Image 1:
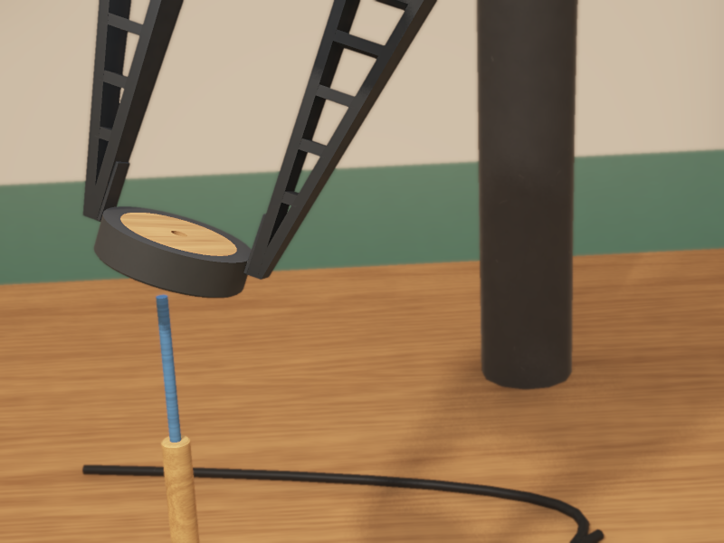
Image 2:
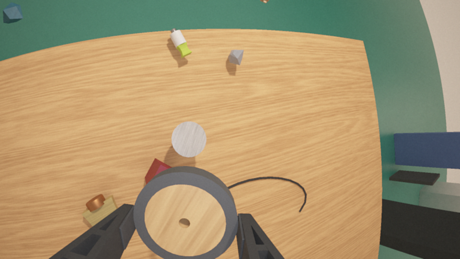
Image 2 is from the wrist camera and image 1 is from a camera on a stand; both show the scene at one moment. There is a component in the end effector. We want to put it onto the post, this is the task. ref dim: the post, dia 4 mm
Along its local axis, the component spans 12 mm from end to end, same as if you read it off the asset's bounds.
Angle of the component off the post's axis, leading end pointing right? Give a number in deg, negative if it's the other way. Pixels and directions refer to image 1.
-20
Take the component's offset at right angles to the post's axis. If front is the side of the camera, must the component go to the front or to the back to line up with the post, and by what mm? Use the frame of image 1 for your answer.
To the back, 19 mm.
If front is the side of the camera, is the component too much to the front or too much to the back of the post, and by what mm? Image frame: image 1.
Too much to the front, 19 mm.
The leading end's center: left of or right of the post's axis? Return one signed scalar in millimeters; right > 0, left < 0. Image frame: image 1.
3
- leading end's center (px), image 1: [168, 269]
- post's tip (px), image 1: [161, 296]
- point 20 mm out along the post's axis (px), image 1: [156, 239]
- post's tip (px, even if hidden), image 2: [198, 230]
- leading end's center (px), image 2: [187, 212]
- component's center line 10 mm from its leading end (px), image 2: [184, 221]
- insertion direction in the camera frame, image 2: [-0.39, 0.03, 0.92]
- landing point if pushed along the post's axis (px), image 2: [181, 203]
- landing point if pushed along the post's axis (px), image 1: [173, 314]
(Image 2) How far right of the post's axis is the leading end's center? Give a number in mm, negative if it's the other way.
-9
